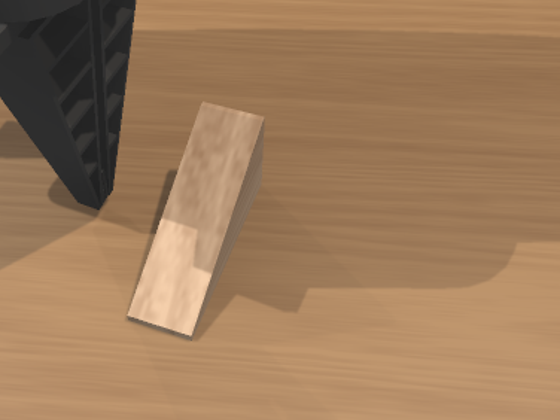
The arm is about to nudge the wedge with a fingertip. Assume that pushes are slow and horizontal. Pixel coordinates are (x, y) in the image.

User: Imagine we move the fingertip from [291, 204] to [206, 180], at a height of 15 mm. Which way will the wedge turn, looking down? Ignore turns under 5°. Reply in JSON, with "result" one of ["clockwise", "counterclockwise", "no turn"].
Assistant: {"result": "counterclockwise"}
